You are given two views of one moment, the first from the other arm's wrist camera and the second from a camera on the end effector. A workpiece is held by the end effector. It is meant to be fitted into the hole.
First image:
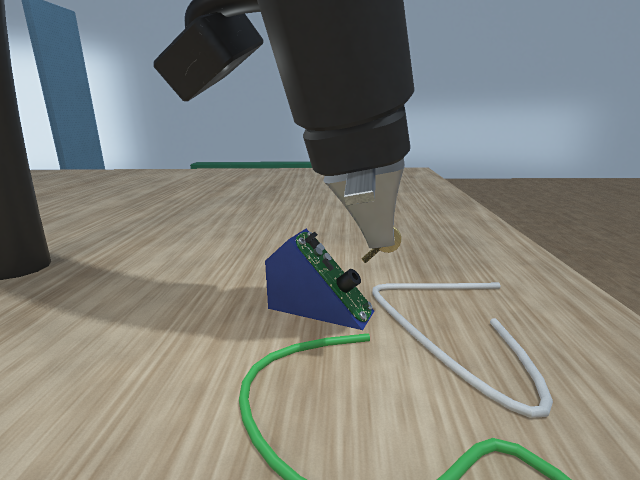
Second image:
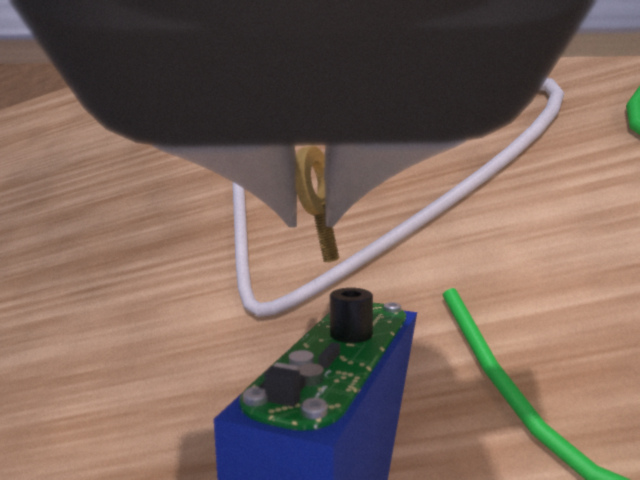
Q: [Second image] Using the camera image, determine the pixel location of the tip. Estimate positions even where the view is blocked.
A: [331, 259]
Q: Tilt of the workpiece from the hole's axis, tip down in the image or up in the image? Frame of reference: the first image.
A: Down
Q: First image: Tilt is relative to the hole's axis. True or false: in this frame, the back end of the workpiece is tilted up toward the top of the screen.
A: True
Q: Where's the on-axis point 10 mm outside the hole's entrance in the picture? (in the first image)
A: [365, 268]
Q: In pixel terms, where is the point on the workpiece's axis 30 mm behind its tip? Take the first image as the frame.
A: [394, 232]
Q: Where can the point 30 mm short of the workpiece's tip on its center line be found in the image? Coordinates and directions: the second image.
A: [309, 156]
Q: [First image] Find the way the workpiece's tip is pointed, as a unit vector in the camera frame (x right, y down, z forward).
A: [-0.66, 0.67, 0.34]
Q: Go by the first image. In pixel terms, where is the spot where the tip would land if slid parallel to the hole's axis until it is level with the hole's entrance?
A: [352, 268]
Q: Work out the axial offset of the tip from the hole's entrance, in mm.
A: 11.1 mm
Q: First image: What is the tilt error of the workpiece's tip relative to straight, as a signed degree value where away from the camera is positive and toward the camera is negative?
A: -10°
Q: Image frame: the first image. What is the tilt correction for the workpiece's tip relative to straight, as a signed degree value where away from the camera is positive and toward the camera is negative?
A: +10°
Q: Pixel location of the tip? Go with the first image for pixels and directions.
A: [363, 260]
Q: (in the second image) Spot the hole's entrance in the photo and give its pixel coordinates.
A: [351, 293]
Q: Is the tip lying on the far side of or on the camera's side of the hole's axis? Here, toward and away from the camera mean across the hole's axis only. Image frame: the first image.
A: Far side
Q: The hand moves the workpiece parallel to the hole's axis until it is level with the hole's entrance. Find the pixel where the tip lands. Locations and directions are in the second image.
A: [331, 296]
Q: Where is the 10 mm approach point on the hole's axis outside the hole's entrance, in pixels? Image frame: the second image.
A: [351, 261]
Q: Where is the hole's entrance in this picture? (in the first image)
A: [355, 276]
